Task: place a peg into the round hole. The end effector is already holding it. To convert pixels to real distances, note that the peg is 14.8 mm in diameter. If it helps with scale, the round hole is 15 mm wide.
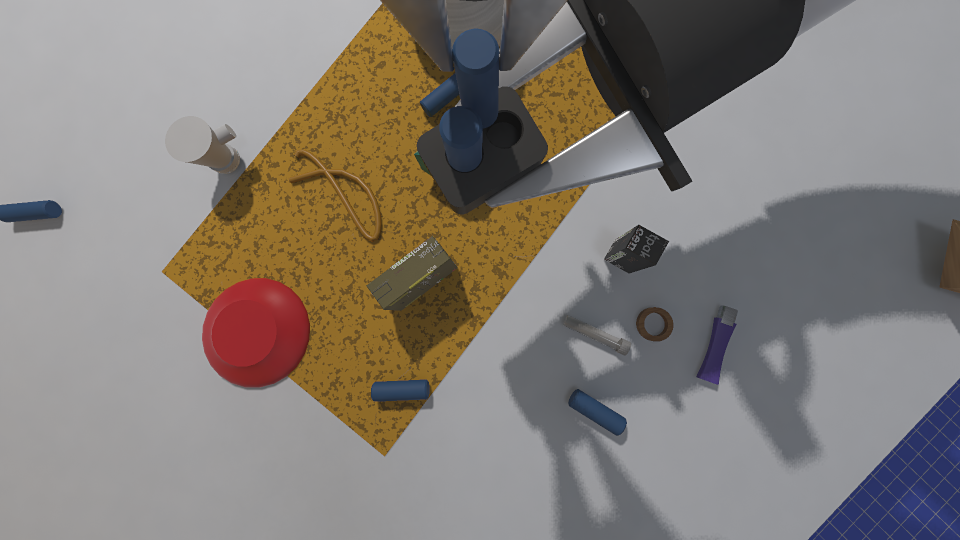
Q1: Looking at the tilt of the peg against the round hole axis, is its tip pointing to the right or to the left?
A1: Right
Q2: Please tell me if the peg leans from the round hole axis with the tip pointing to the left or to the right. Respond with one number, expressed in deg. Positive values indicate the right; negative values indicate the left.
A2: 2.5
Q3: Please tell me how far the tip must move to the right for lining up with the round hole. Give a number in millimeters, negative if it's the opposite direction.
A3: 11
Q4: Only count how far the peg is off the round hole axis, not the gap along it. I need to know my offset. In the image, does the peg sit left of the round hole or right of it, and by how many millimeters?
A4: Left of it, 11 mm
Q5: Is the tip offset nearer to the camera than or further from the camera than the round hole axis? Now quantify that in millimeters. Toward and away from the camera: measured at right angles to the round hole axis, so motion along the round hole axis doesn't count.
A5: 6 mm further
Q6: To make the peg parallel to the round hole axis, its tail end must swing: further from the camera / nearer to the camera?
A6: Nearer
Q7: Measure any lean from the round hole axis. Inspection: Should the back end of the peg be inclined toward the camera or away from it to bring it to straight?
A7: The back end should be inclined 2.7° toward the camera.
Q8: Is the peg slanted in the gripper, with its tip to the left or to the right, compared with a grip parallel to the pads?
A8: Right
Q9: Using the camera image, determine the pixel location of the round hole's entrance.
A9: (504, 129)
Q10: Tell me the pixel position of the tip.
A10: (480, 112)
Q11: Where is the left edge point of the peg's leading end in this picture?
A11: (465, 111)
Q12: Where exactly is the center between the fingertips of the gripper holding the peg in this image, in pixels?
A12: (476, 65)
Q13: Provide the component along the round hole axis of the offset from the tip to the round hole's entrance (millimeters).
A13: 1
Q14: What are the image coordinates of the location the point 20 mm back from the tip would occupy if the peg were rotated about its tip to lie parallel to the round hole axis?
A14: (480, 90)
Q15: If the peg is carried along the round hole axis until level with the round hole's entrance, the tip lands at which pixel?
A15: (480, 113)
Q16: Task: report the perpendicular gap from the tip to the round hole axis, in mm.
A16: 12
